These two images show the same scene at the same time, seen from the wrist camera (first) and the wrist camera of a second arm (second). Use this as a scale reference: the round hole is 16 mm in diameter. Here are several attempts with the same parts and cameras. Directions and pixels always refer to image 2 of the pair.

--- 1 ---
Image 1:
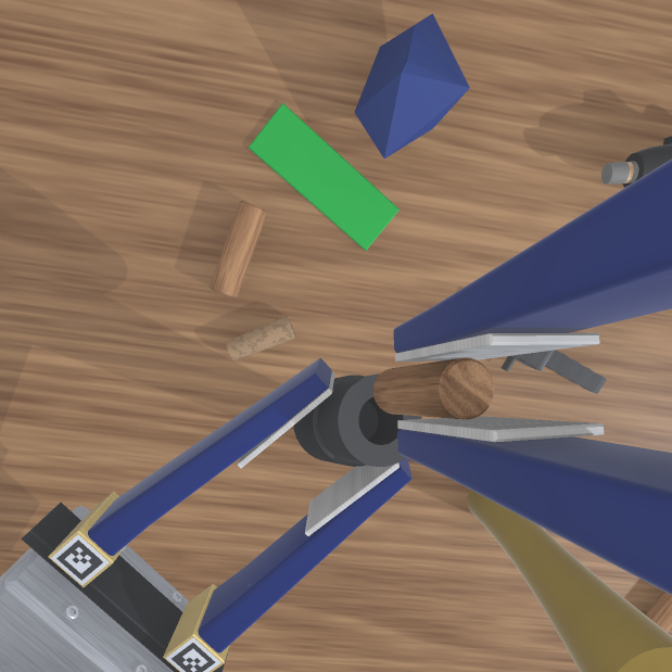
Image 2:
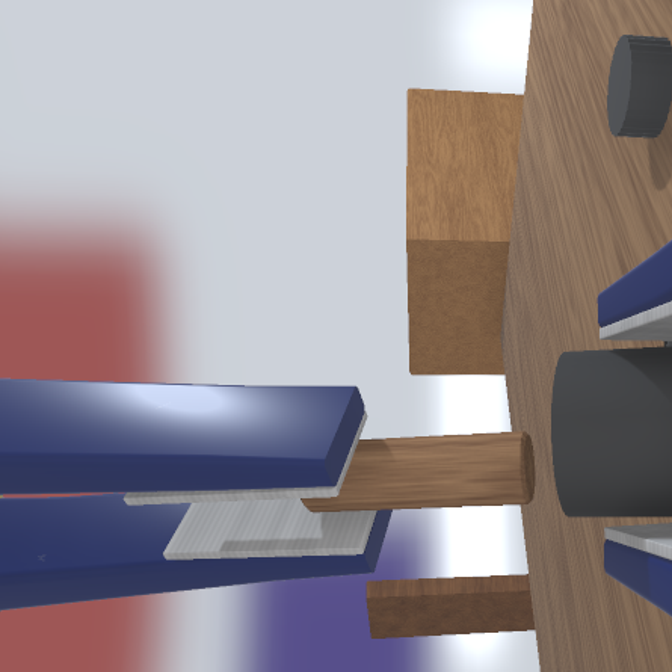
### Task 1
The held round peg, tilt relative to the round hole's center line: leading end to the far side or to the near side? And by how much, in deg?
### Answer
5° to the far side
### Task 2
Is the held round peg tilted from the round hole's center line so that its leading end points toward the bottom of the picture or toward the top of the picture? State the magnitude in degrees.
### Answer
2° up
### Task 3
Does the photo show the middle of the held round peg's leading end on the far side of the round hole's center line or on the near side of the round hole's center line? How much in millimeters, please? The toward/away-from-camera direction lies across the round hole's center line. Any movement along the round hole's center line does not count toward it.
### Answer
6.5 mm to the far side

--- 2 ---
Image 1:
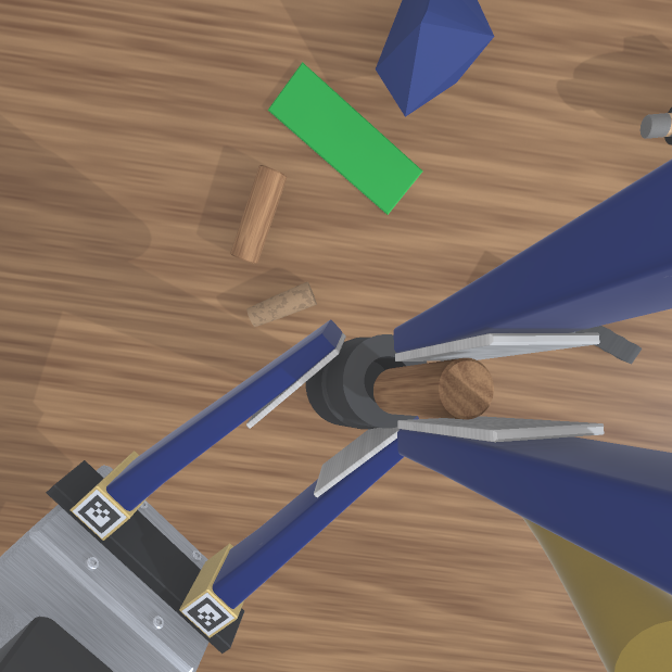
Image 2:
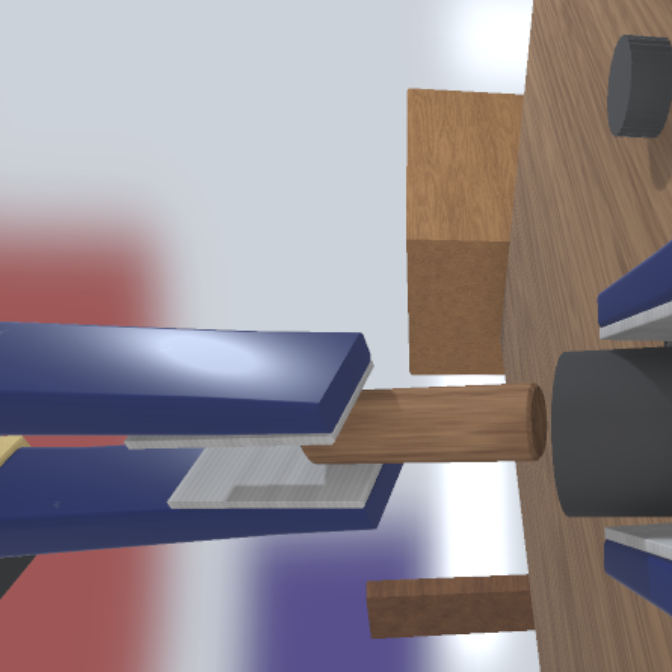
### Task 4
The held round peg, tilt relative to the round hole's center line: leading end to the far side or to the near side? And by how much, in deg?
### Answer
0°
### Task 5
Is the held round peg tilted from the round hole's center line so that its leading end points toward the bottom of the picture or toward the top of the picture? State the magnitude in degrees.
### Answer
0°
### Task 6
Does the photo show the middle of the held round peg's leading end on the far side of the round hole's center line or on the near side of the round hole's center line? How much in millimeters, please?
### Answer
2.2 mm to the near side

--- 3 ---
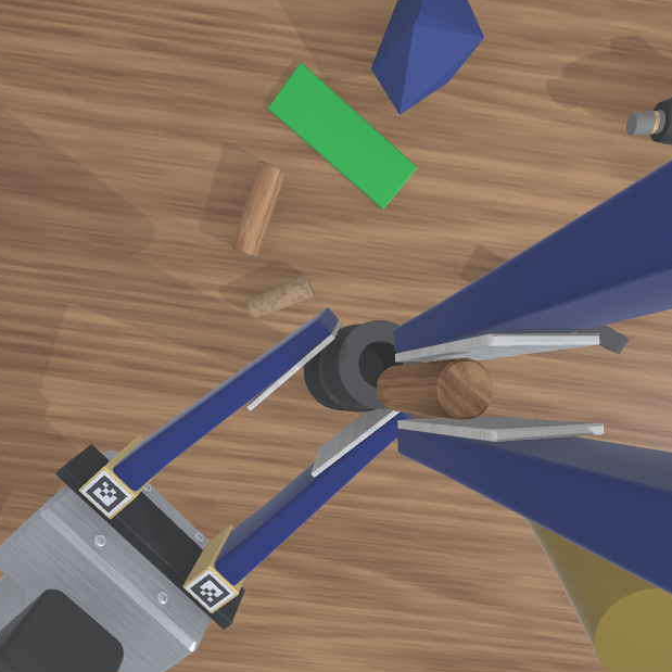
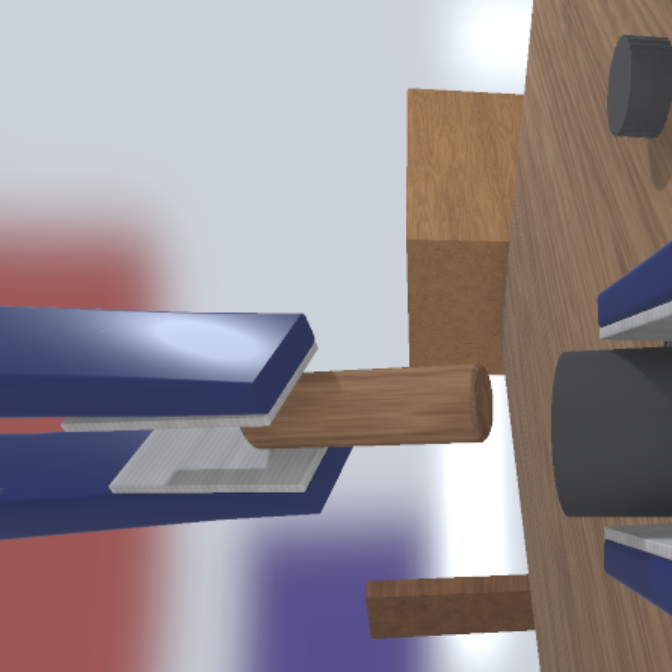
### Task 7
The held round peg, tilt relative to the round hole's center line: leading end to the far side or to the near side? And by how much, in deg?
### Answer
2° to the far side
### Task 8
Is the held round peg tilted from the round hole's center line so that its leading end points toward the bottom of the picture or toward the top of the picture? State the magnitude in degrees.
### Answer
0°
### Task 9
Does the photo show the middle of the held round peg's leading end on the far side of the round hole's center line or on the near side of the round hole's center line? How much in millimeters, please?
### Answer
5.6 mm to the near side

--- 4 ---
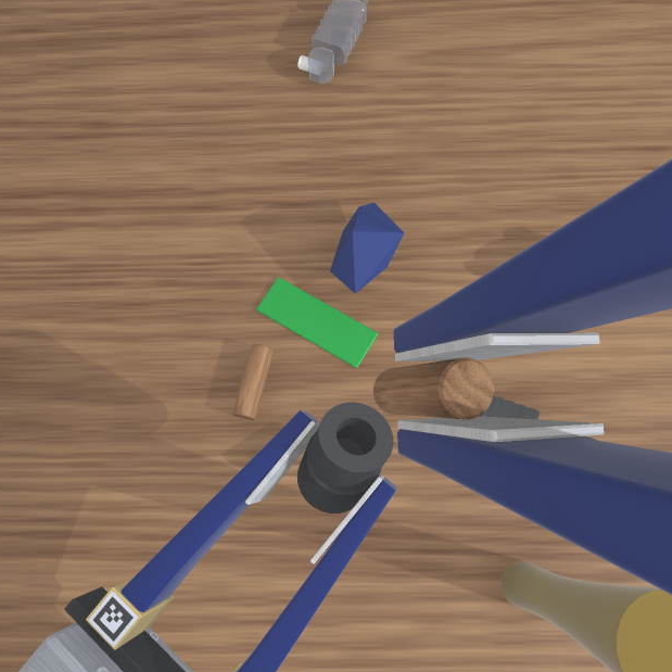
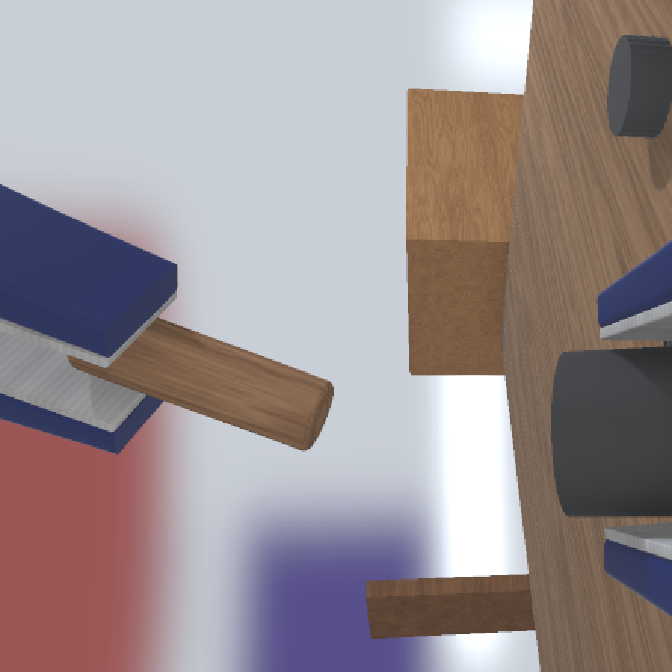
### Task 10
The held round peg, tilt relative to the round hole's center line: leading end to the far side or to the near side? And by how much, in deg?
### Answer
19° to the far side
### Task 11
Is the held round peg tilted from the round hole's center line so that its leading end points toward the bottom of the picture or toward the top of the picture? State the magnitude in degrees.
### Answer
22° down
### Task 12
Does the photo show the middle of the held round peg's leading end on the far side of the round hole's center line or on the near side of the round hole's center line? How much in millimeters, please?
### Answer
4.8 mm to the near side

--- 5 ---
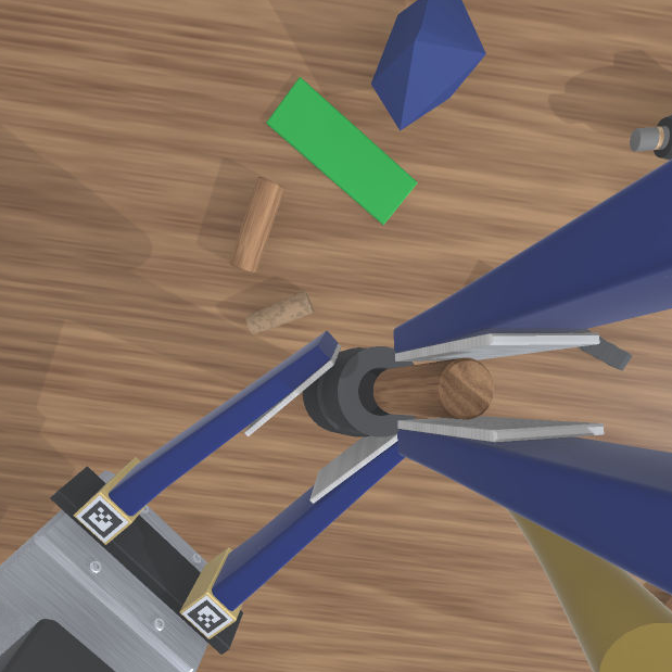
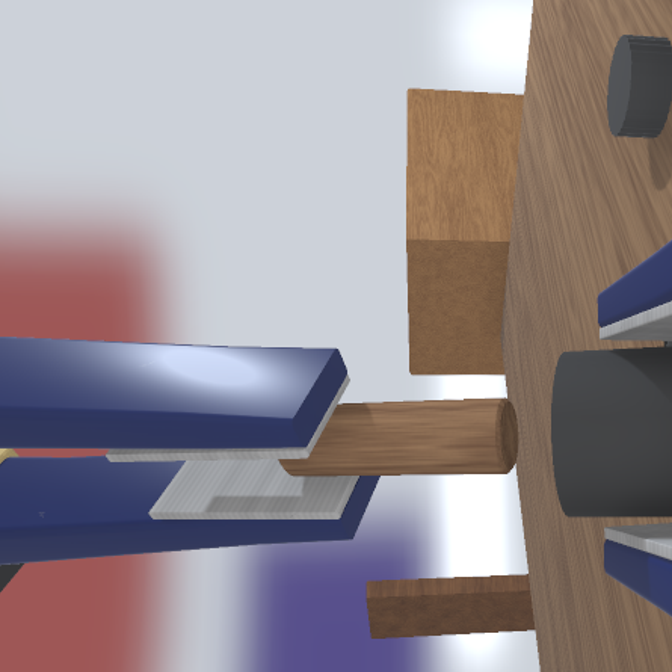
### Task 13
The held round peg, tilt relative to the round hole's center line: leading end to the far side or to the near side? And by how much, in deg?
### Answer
0°
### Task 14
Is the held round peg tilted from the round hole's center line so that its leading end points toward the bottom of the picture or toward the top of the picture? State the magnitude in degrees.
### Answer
0°
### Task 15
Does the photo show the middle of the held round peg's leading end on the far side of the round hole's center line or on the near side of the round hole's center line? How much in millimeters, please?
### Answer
0.0 mm

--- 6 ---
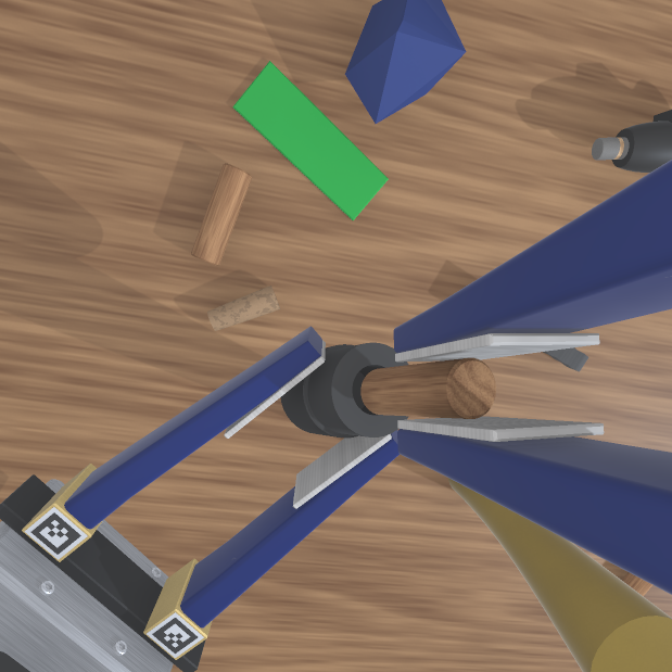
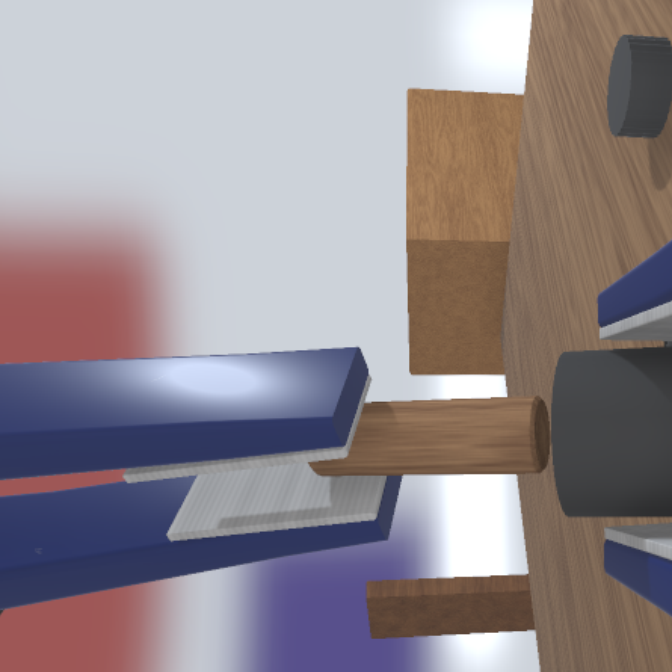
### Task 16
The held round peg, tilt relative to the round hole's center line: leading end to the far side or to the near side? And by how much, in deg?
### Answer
0°
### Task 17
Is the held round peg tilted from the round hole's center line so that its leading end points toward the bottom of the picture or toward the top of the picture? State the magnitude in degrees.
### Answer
0°
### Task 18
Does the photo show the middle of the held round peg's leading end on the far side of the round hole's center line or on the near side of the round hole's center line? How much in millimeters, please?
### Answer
0.8 mm to the near side
